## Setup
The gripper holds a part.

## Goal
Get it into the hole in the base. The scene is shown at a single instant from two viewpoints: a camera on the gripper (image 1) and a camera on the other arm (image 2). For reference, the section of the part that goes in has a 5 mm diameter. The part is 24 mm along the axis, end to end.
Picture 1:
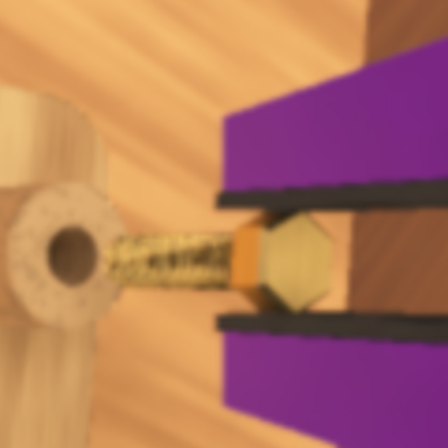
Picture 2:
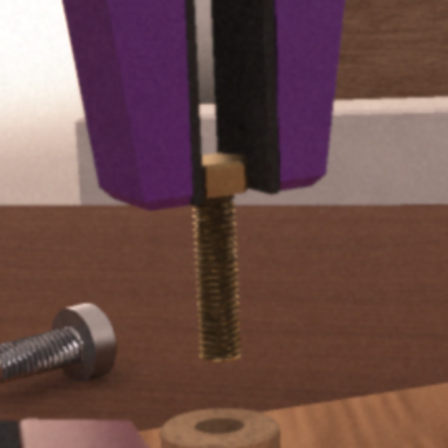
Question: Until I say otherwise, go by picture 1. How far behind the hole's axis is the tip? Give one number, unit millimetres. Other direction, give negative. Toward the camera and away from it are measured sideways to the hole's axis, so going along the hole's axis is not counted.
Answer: 0.1

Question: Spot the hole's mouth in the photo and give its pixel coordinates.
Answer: (72, 256)

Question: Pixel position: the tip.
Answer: (125, 261)

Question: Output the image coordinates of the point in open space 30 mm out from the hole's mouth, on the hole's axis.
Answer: (281, 254)

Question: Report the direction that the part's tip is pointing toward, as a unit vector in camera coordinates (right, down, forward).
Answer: [-0.62, 0.00, 0.78]

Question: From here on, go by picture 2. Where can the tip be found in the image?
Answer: (220, 357)

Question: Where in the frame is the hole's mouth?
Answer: (219, 425)

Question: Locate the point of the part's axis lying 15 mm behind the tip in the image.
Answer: (215, 233)

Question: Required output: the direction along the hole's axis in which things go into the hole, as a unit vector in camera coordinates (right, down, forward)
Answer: [0.09, 0.96, 0.27]

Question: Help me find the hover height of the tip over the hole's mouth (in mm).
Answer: 8.5

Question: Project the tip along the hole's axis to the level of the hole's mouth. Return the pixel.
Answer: (223, 424)

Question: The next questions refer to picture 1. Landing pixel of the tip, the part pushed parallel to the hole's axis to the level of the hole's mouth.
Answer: (73, 261)
